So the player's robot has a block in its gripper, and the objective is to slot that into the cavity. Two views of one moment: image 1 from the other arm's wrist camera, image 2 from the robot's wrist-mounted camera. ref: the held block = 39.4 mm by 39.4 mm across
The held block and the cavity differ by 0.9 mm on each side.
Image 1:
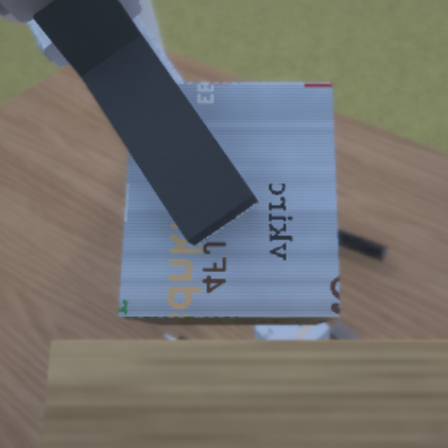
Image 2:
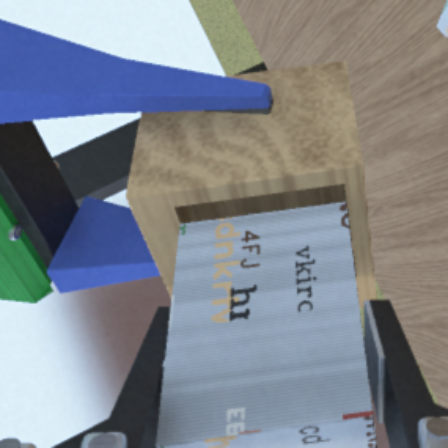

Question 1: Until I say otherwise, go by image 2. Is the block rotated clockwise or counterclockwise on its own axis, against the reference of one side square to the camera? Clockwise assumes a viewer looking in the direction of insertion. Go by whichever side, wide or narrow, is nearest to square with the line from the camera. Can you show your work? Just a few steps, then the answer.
Across its leading end, its midline runs from [197, 269] to [352, 248]
Square to the camera, that would run from [196, 263] to [352, 254]
So it's rolled about 7° counterclockwise
So: Counterclockwise
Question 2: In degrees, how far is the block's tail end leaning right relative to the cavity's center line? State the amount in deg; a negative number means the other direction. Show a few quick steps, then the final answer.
Leading end at [275, 258]
30 mm back along its center line: [277, 386]
If it were straight, that would be at [278, 385]
The difference has a component of 0.6 px left
At about 4.64 px/mm, that's 0.6 / 4.64 = 0.1 mm
Its tail end leans asin(0.1 / 30) = 0° that way
So: 0
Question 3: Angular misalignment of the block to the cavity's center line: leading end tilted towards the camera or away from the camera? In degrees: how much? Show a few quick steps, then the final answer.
If it were straight, the block would be seen about 58° from end-on
It's seen about 58° from end-on
Its tail end leans 58 - 58 = 0°
So: 0 deg
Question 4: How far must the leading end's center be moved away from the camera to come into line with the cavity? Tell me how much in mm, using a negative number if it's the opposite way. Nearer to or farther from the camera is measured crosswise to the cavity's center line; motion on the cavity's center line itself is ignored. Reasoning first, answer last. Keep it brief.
Image 2: leading end at [275, 258], cavity at [272, 244]
Image 1: leading end at [234, 322], cavity at [233, 341]
Let g be the gap along the axis, d the offset away from image 2's camera, and s the offset to the right in image 2
s ≈ 0.7 mm
In image 2 it looks 3.5 mm out along the axis: 0.84 g + 0.54 d = 3.5
In image 1 it looks 0.3 mm across the axis (right is positive): 0.98 d + 0.18 s = 0.3
Solving: g = 4.1 mm, d = 0.2 mm
So: -0.2
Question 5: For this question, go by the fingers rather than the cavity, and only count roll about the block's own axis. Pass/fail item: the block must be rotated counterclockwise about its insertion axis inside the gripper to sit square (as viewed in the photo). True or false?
False
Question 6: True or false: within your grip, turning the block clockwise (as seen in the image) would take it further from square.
False
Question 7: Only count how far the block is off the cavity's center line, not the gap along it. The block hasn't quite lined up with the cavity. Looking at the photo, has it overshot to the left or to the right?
It has overshot to the right.
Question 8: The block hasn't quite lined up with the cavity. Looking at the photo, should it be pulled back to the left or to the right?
It should be pulled back to the left.
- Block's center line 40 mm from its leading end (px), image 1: [236, 146]
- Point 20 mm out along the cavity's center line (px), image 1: [234, 248]
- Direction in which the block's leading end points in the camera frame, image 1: [0.00, 0.97, -0.24]
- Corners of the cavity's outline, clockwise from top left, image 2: [173, 207], [344, 183], [356, 276], [208, 297]
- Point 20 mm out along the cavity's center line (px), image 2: [273, 321]
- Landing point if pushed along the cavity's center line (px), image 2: [274, 244]
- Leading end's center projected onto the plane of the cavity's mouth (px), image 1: [234, 341]
